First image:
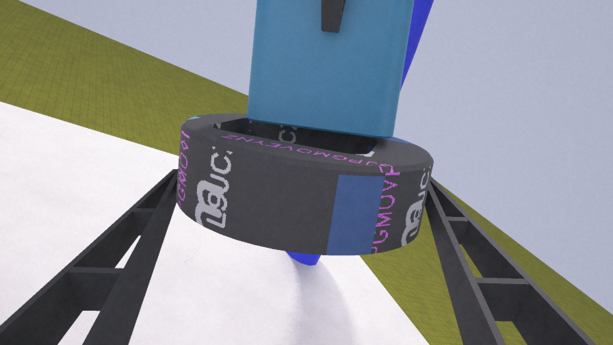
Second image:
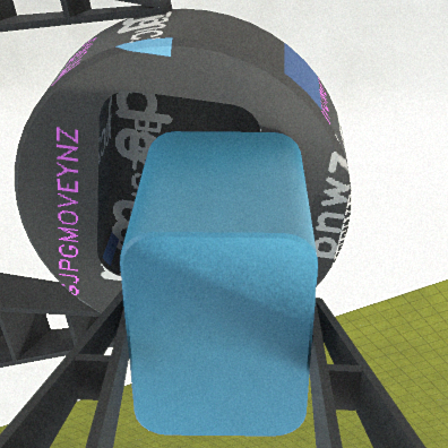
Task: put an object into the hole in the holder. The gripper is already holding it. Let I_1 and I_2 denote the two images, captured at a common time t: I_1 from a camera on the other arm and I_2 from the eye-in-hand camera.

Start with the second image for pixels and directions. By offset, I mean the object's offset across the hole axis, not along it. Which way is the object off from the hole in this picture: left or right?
right
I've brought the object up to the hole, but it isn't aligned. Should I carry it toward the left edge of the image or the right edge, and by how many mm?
The left edge, 14.6 mm
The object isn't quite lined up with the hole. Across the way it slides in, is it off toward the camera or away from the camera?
away
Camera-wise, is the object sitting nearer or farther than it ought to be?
farther
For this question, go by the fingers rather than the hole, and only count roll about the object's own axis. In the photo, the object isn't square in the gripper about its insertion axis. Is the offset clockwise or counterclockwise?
Counterclockwise
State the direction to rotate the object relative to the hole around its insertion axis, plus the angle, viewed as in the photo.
clockwise, 6.8°
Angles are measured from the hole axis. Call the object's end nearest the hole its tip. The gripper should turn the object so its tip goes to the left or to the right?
So the tip goes to the right.
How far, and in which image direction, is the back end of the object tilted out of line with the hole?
2.0° to the right
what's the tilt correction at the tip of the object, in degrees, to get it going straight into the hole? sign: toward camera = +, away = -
+1.9°
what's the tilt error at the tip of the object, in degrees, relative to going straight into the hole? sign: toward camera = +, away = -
-1.9°
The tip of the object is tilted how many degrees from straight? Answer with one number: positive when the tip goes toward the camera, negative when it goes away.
-1.9°
